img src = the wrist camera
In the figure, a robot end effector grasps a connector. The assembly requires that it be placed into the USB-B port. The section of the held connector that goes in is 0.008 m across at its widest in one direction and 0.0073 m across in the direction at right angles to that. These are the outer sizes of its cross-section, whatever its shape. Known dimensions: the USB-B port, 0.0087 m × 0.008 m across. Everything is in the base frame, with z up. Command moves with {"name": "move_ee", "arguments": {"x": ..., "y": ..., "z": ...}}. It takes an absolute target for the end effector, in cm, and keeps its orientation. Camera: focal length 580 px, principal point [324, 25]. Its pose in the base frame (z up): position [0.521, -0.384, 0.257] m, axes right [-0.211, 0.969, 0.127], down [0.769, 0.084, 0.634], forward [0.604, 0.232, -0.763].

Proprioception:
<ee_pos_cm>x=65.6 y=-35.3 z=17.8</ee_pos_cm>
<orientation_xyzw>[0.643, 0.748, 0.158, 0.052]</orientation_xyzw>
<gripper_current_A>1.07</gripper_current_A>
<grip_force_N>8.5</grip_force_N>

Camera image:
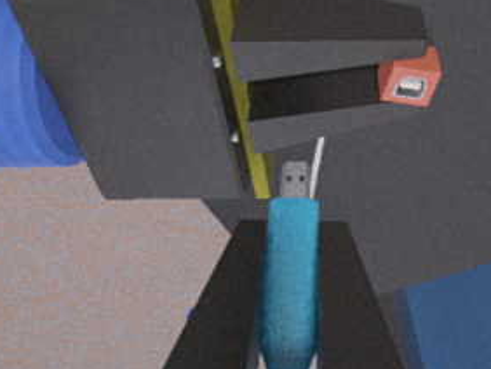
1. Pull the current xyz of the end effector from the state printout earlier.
x=65.6 y=-35.3 z=17.8
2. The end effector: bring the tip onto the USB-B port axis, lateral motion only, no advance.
{"name": "move_ee", "arguments": {"x": 64.6, "y": -31.8, "z": 18.2}}
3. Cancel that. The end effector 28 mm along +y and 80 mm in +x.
{"name": "move_ee", "arguments": {"x": 73.6, "y": -32.5, "z": 17.8}}
